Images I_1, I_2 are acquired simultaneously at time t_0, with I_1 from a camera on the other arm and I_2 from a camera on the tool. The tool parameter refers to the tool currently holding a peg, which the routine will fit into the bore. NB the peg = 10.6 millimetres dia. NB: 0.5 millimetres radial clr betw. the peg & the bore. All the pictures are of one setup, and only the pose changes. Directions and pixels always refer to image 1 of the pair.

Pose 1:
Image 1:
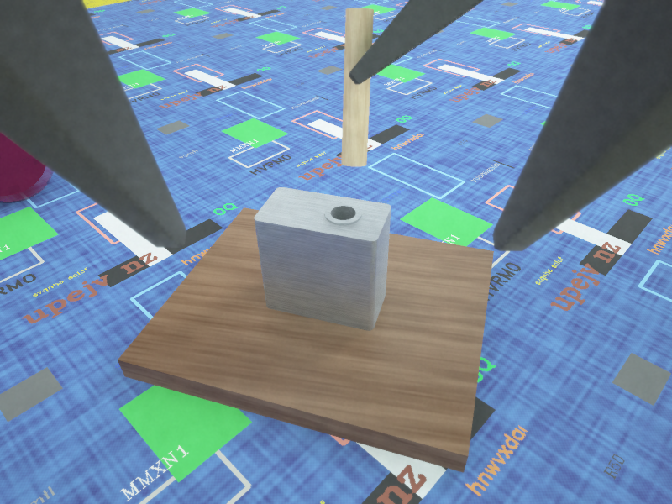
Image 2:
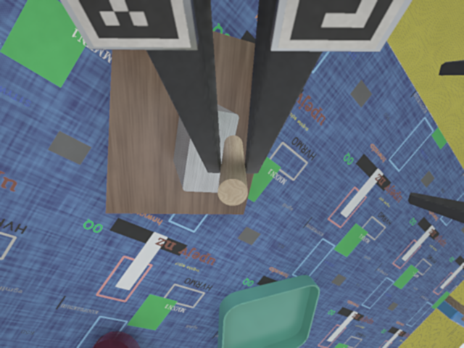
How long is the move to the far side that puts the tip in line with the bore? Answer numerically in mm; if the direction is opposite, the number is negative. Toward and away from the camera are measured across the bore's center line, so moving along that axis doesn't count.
5.5
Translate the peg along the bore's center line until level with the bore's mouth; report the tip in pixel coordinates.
(353, 219)
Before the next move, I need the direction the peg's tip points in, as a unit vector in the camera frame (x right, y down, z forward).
[-0.03, 0.94, 0.33]

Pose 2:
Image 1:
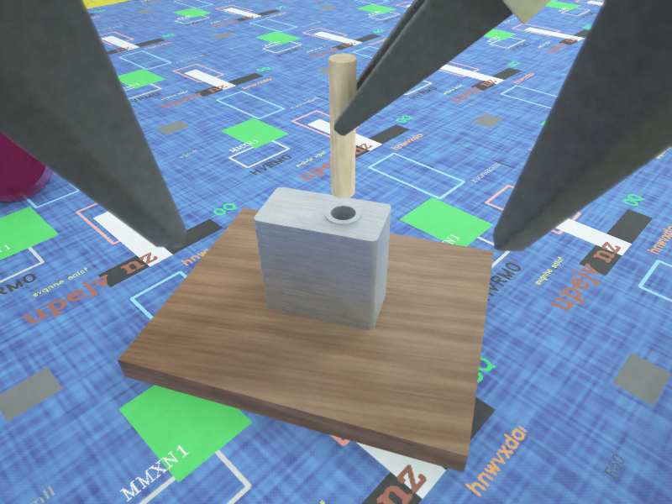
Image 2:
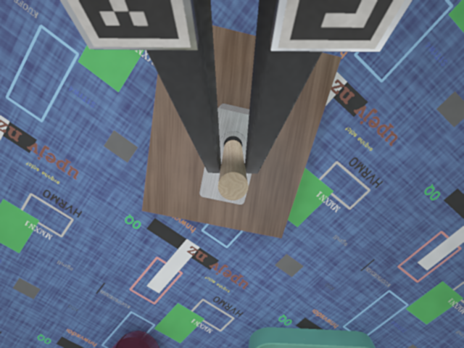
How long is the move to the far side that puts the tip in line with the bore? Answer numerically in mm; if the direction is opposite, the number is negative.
0.0
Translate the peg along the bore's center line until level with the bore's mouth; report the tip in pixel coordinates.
(343, 212)
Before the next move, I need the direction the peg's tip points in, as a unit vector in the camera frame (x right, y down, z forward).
[0.01, 0.78, 0.63]

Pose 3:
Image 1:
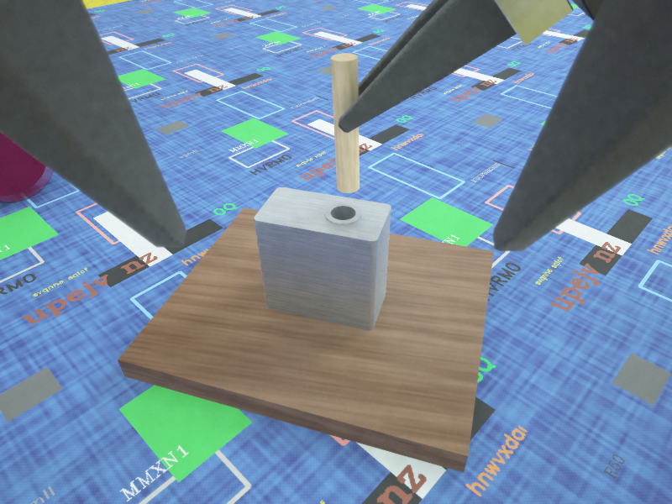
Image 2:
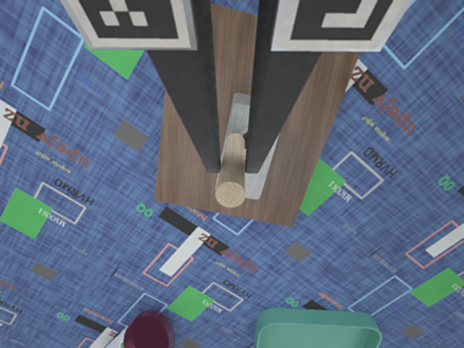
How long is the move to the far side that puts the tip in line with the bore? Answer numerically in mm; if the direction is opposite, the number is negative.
-8.8
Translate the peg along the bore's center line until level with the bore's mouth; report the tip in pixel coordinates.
(348, 202)
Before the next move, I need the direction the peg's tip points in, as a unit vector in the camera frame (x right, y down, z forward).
[0.04, 0.80, 0.60]

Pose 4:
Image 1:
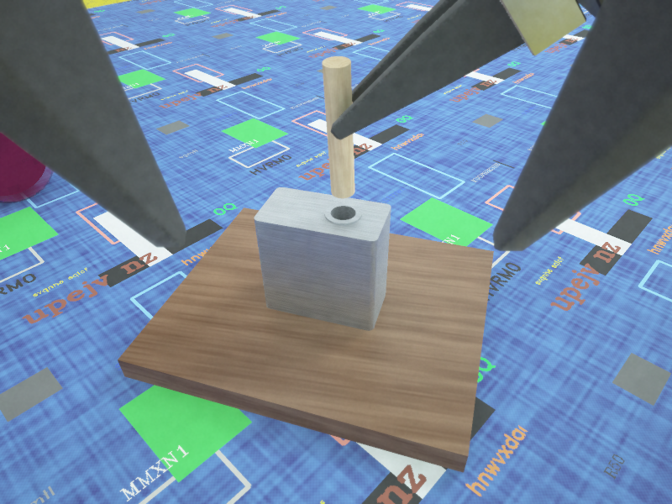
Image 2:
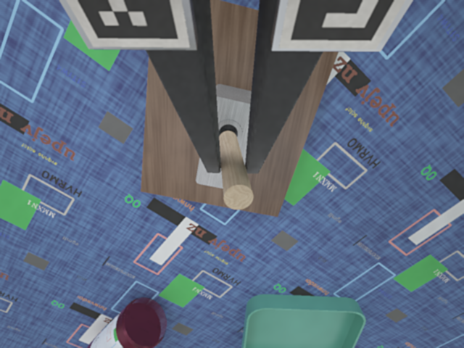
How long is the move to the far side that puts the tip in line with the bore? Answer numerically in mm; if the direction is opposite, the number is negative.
0.0
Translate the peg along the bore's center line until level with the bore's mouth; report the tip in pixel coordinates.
(343, 212)
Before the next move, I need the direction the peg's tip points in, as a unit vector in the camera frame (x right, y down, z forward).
[0.05, 0.73, 0.69]

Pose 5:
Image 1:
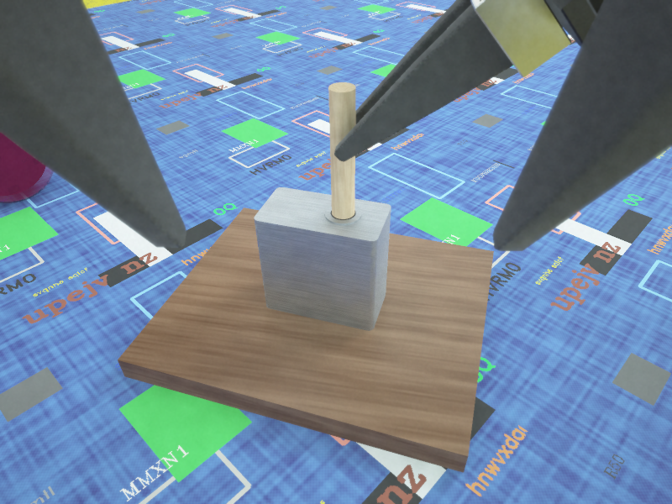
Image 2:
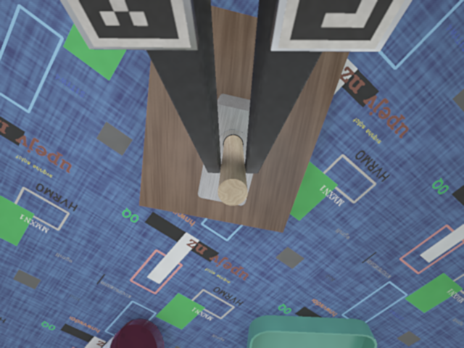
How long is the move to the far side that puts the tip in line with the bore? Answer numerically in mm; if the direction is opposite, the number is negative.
0.0
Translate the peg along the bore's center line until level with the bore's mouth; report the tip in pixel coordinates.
(343, 212)
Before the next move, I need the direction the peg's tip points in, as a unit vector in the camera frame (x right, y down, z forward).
[0.01, 0.78, 0.62]

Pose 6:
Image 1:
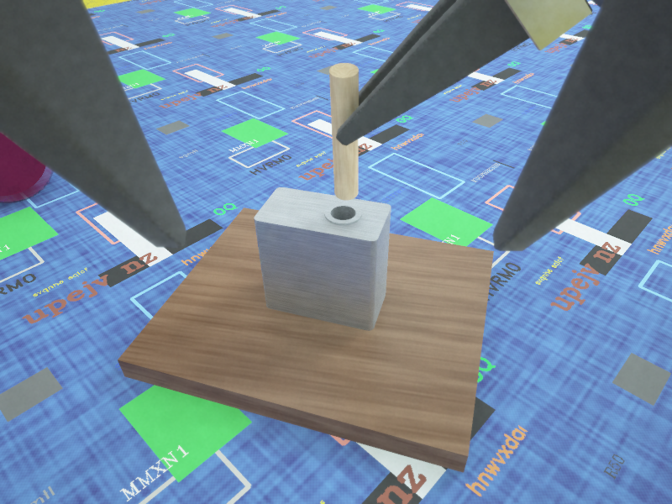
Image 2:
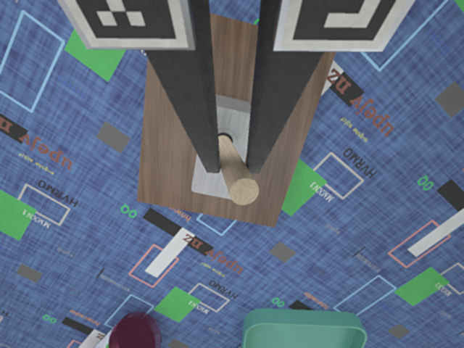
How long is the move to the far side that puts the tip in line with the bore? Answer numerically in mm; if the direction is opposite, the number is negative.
0.0
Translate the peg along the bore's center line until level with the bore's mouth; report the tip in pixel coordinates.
(346, 212)
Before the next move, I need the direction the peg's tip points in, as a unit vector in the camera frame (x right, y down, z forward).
[0.03, 0.66, 0.75]
